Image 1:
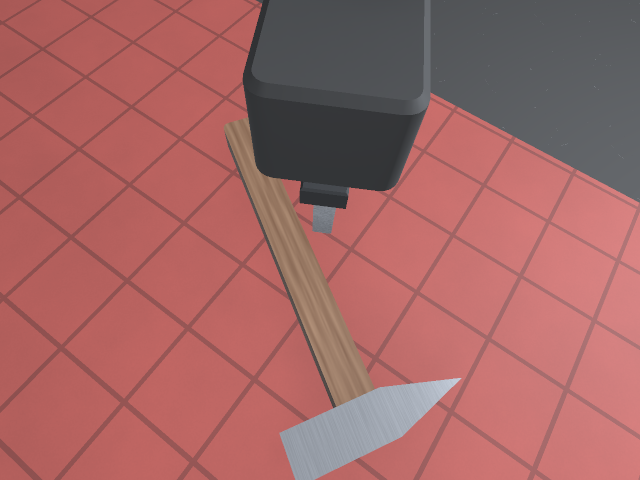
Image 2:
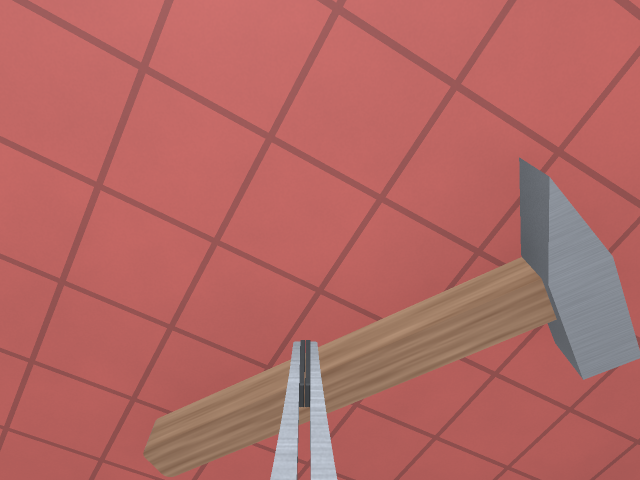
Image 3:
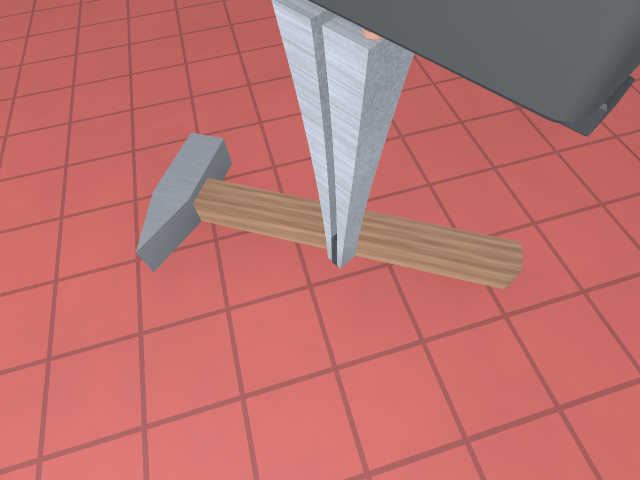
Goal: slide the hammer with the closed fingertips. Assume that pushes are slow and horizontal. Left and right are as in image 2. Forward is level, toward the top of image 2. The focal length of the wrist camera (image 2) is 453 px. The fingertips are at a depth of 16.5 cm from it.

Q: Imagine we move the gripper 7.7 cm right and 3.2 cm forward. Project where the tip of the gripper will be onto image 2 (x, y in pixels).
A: [532, 271]

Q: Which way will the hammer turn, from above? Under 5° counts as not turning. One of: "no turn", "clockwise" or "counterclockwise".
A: no turn
